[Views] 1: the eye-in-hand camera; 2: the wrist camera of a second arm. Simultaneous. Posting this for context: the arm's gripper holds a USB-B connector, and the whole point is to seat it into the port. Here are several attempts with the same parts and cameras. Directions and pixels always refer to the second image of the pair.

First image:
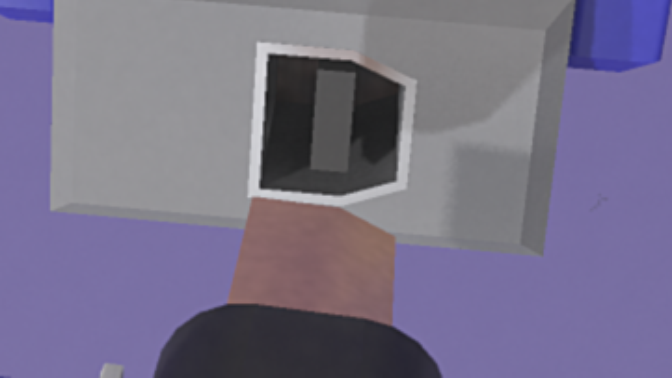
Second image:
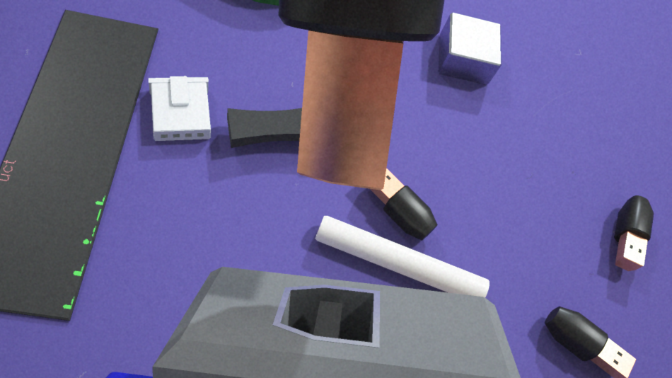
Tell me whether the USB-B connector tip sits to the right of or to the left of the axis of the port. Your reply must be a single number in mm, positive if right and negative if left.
0.0
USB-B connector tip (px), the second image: (343, 169)

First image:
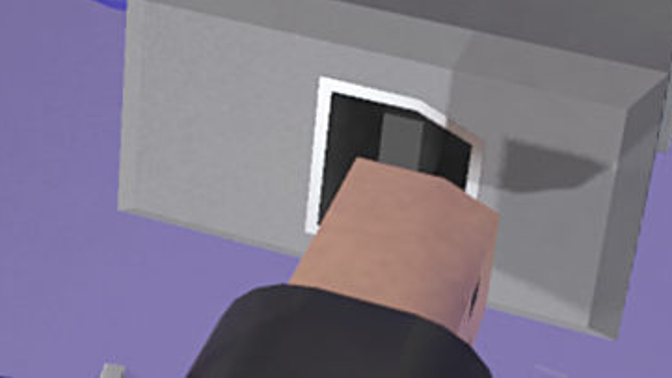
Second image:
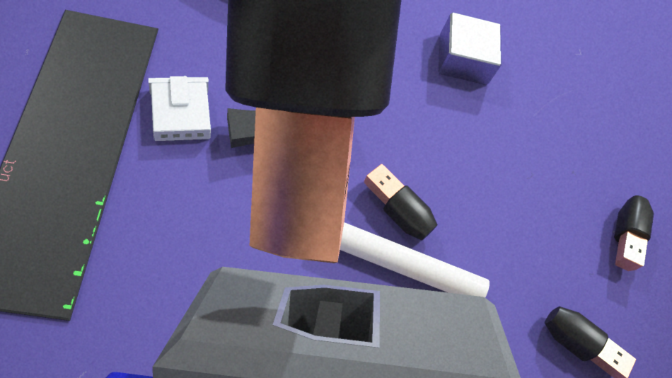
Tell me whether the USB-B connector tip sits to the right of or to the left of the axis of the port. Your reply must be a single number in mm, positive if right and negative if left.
-3.3
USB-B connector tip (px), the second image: (298, 240)

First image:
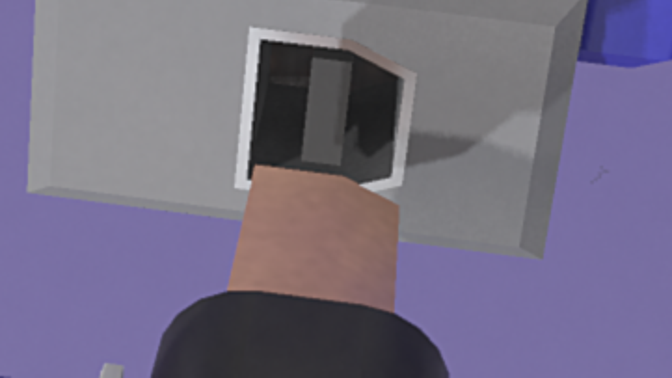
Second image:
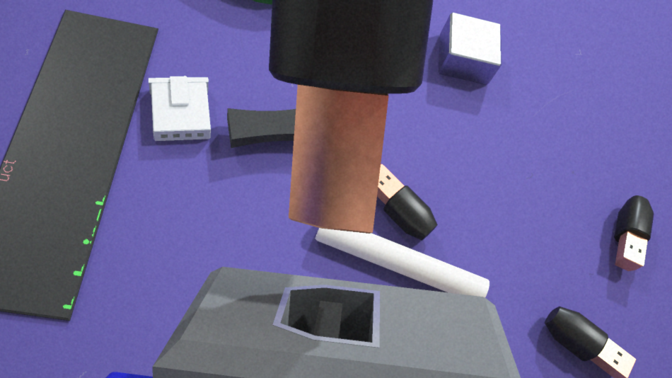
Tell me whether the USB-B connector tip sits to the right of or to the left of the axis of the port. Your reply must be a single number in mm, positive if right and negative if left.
-0.5
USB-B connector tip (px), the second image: (332, 213)

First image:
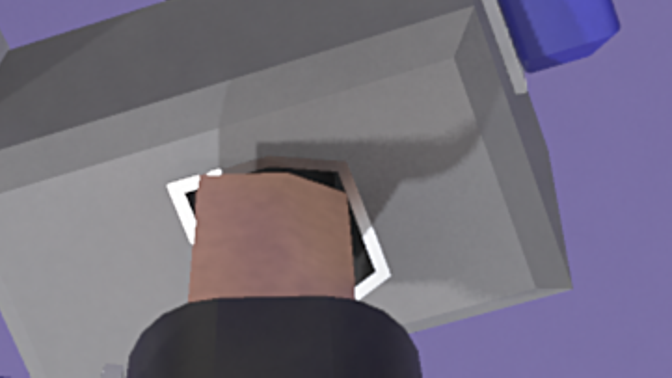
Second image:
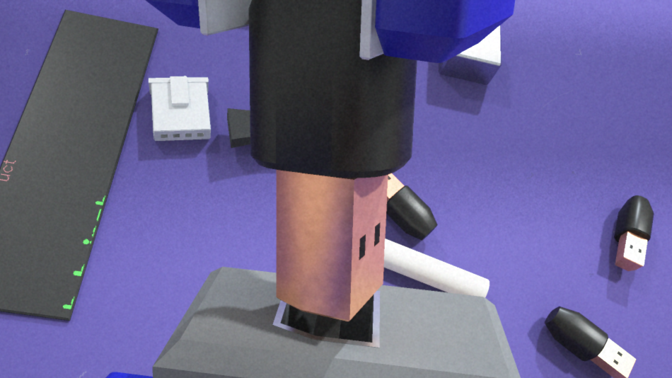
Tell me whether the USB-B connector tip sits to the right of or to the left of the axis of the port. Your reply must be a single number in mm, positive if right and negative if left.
-0.2
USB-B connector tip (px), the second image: (328, 295)

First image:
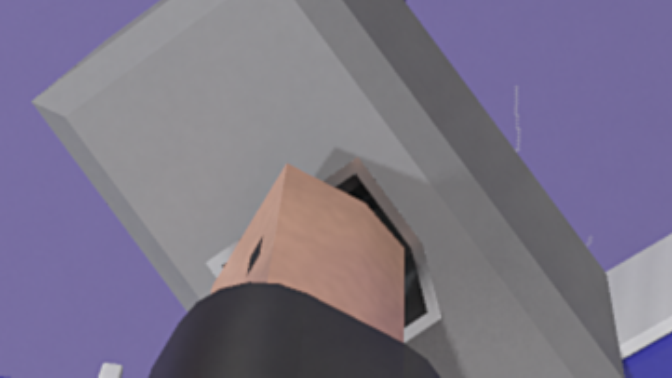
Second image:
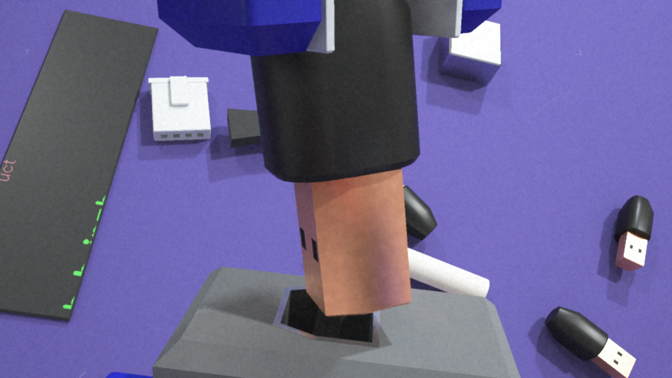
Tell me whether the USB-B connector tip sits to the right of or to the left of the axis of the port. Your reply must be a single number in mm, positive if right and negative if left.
2.2
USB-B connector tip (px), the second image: (354, 296)

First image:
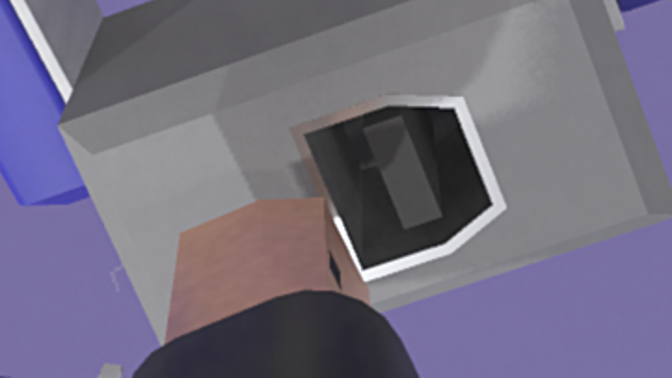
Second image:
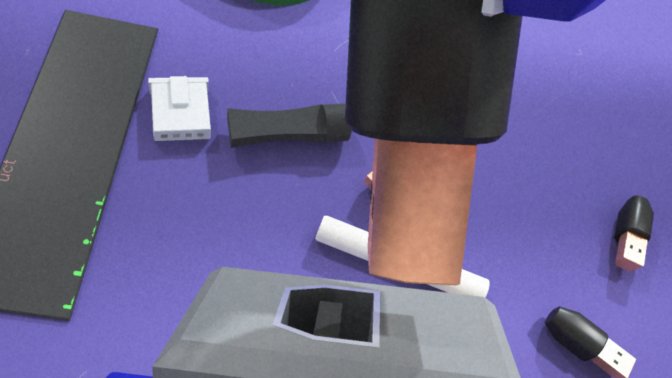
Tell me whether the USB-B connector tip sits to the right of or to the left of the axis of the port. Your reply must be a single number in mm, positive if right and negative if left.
6.6
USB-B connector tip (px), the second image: (410, 263)
